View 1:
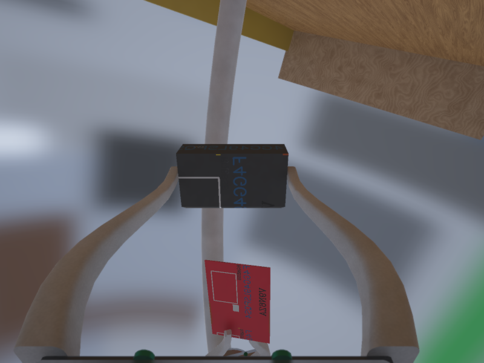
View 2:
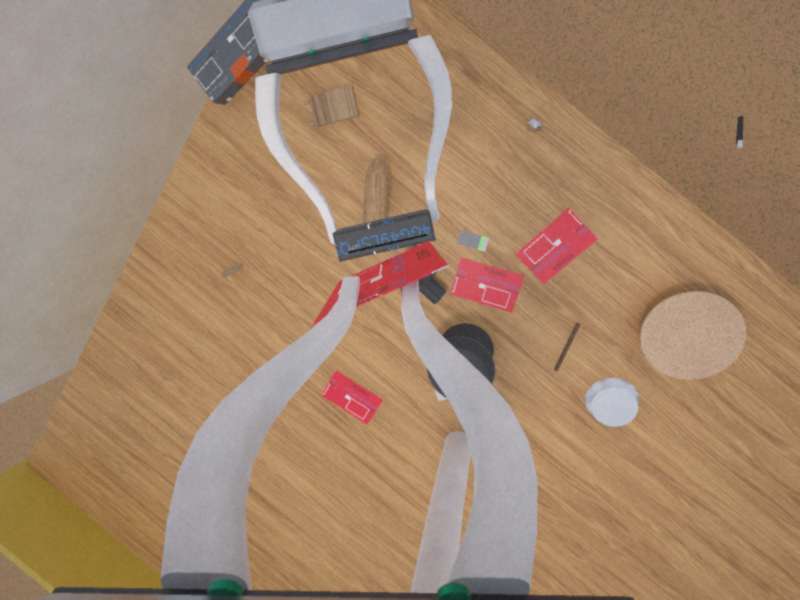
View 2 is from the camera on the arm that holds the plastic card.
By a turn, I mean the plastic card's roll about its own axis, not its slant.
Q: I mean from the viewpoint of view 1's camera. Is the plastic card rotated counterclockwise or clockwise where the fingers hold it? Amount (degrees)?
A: 26° clockwise
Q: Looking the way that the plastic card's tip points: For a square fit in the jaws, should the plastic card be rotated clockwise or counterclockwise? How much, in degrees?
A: 26° clockwise
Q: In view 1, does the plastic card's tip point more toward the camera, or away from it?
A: toward
